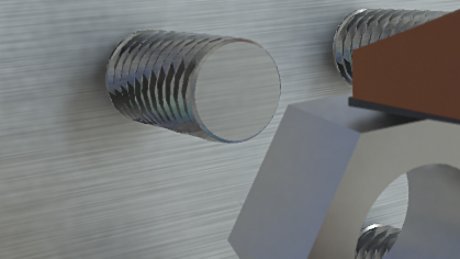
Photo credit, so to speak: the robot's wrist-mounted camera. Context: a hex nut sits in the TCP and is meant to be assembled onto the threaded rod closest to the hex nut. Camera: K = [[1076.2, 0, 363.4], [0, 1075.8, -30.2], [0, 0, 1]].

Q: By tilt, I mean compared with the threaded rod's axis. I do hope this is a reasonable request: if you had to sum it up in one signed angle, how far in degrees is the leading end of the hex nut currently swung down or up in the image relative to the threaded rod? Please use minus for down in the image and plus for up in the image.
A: +6°

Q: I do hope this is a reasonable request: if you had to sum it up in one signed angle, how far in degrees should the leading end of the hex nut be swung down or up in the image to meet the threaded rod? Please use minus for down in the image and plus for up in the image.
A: -6°

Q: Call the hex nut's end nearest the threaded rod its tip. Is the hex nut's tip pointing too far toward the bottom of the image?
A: No

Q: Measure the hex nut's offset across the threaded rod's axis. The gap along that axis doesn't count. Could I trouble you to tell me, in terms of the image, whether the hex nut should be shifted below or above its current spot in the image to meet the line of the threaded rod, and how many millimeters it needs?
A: Above, 8.3 mm

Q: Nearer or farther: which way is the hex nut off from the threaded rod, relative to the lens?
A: Nearer

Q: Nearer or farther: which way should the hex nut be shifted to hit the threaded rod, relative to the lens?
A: Farther

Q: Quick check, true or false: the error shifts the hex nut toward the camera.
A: True
